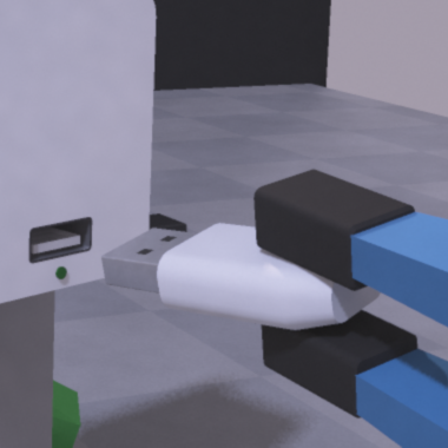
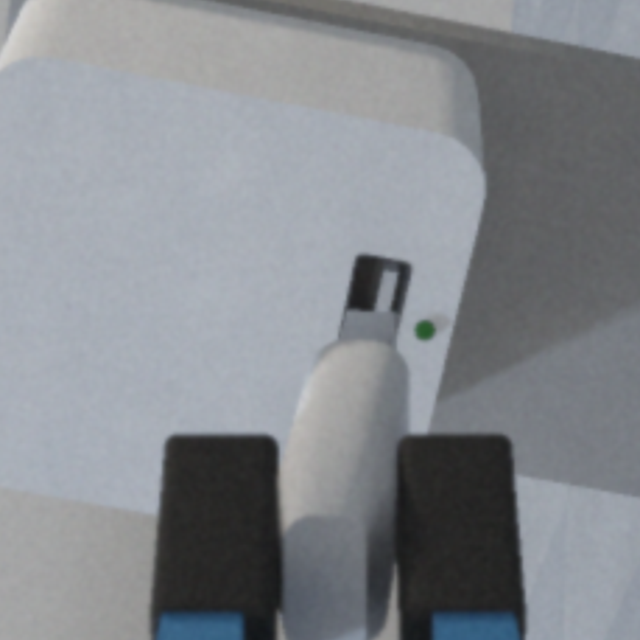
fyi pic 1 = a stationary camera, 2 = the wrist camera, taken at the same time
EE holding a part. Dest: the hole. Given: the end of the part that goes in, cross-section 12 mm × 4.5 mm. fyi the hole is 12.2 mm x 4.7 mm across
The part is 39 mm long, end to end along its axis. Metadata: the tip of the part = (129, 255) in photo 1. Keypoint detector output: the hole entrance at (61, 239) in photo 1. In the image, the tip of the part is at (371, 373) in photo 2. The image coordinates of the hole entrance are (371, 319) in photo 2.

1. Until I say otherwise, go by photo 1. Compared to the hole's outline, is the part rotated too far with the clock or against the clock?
against
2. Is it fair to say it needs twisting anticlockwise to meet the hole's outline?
No
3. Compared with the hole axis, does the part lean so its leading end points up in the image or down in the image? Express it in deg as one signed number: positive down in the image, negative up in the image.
5.7
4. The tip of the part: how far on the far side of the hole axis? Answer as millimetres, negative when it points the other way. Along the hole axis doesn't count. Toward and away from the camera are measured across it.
1
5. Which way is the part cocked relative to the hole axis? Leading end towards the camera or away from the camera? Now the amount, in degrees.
Towards, 1.2°
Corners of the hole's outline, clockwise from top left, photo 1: (31, 230), (90, 218), (89, 248), (30, 261)
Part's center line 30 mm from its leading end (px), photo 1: (300, 280)
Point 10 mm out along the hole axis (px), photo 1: (107, 252)
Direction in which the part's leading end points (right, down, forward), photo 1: [-0.74, -0.07, 0.67]
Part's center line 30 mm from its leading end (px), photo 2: (337, 532)
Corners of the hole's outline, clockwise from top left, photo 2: (359, 256), (409, 265), (382, 380), (334, 371)
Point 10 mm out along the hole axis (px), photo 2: (369, 368)
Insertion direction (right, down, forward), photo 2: [0.03, -0.53, 0.85]
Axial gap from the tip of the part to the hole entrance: 13 mm
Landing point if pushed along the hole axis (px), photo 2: (373, 307)
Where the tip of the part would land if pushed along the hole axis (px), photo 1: (67, 238)
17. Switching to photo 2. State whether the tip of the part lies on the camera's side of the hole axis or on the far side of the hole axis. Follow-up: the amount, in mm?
Camera's side, 1 mm
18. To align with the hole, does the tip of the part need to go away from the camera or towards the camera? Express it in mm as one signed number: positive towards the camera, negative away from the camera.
-1
